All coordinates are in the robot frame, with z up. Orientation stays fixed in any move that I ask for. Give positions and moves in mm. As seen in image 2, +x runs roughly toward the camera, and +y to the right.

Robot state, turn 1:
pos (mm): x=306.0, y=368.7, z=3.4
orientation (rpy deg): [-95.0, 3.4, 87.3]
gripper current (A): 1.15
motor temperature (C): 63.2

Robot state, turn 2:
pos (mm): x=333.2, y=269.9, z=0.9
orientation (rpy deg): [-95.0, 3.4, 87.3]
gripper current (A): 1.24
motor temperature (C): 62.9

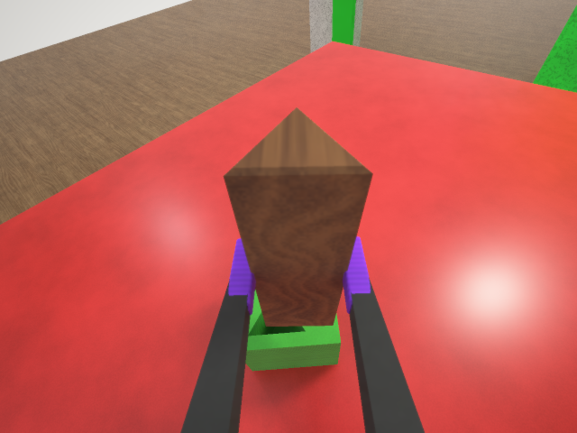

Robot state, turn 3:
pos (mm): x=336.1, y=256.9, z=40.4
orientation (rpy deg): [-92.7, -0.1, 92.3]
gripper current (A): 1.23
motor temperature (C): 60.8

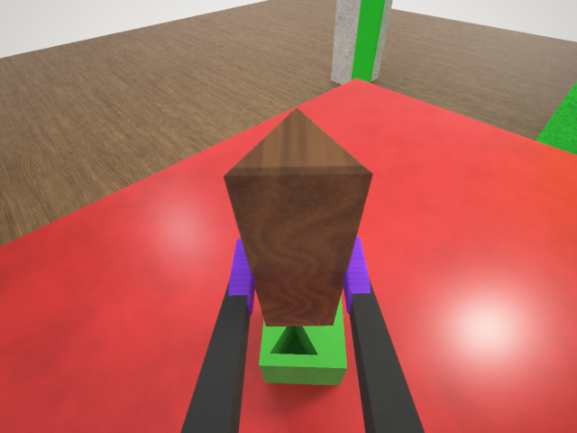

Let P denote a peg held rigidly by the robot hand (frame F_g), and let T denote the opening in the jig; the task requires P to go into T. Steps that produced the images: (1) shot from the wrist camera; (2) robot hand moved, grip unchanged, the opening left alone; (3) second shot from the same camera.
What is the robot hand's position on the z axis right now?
40.4
